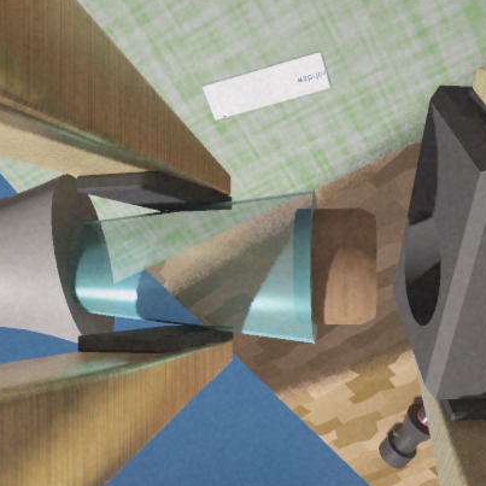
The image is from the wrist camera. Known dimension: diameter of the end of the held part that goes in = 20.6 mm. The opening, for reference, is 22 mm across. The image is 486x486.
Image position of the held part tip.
(375, 266)

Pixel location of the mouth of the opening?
(421, 267)

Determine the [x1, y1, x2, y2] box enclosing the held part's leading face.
[373, 215, 377, 317]

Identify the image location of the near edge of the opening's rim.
(440, 267)

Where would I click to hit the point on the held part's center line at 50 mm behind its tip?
(99, 267)

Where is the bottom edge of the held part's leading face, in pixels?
(375, 317)

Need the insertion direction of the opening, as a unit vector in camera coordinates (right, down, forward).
[0.99, -0.01, 0.15]

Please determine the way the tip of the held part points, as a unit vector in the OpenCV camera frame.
[1.00, 0.00, -0.05]

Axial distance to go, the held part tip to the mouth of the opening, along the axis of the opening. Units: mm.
10 mm

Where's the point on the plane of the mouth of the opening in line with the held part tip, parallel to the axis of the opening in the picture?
(431, 266)

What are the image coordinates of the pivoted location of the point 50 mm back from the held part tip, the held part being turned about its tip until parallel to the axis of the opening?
(81, 267)

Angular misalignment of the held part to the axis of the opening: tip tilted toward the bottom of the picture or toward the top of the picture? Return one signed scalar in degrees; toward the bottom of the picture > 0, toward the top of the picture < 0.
0

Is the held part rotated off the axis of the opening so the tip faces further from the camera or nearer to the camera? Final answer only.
nearer

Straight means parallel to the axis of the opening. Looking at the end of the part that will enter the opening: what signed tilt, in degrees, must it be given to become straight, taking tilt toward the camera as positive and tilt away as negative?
-11°

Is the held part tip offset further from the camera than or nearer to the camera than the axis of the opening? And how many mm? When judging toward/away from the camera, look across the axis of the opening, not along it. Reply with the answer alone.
nearer, 6 mm

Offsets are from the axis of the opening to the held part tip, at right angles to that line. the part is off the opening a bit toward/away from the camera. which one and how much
toward, 6 mm
